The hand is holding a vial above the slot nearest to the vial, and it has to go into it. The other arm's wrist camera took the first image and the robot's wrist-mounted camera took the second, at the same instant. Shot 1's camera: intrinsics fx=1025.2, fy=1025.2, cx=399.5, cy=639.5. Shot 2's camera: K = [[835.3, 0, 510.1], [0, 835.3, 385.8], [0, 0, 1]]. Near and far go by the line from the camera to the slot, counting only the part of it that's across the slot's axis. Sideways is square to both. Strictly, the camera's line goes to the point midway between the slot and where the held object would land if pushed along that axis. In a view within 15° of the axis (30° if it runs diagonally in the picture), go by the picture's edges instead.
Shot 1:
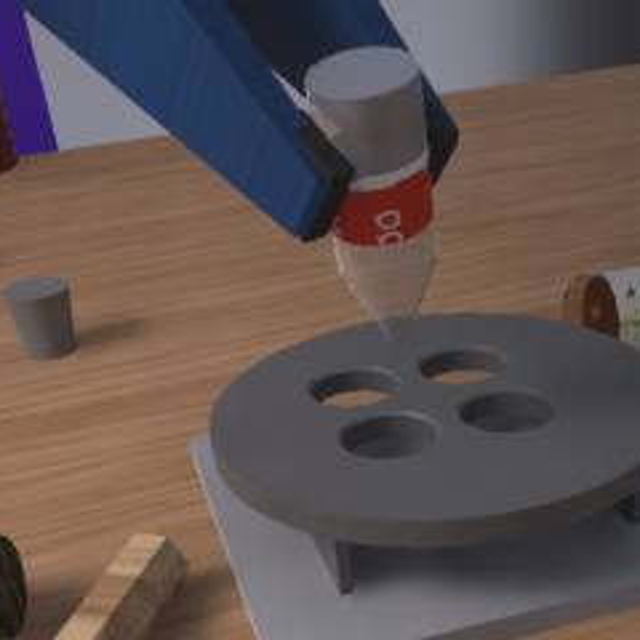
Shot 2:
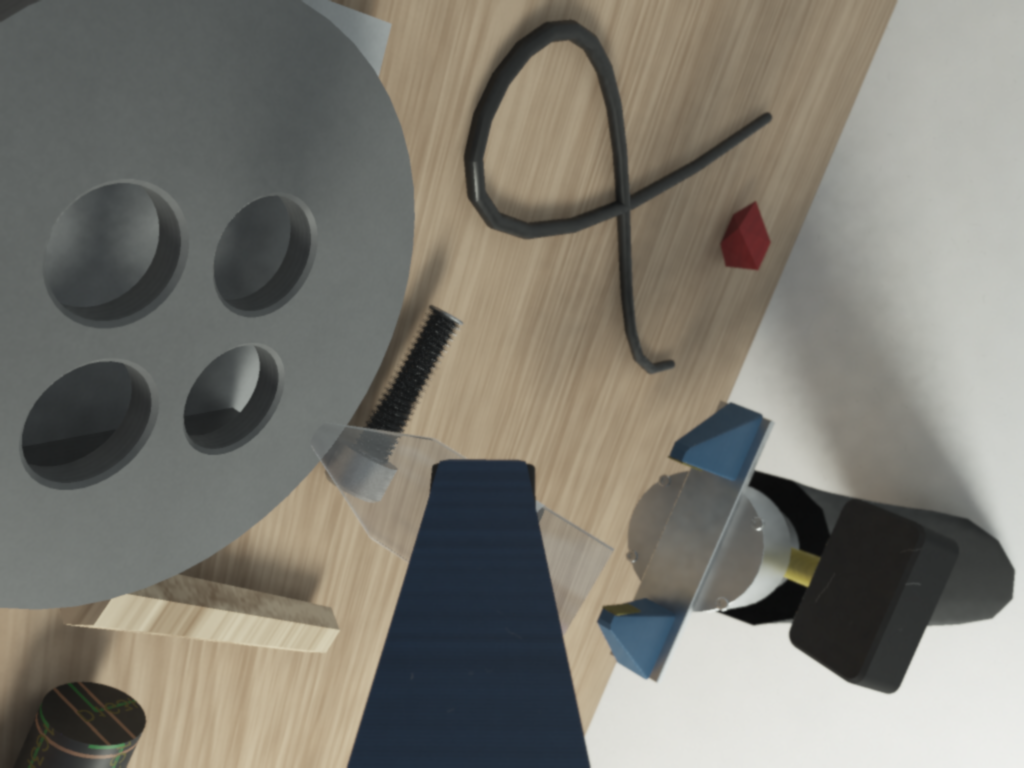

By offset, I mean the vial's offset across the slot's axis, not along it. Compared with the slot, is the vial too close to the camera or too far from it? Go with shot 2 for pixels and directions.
Too close
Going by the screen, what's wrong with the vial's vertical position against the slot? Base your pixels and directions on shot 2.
It's high
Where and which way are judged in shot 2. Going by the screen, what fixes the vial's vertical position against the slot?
Bring it lower
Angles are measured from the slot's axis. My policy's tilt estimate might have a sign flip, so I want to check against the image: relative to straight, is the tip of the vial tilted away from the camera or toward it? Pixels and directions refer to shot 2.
The tip is tilted toward the camera.
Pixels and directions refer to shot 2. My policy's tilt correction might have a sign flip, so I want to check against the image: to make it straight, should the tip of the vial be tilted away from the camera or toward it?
The tip should be tilted away from the camera.
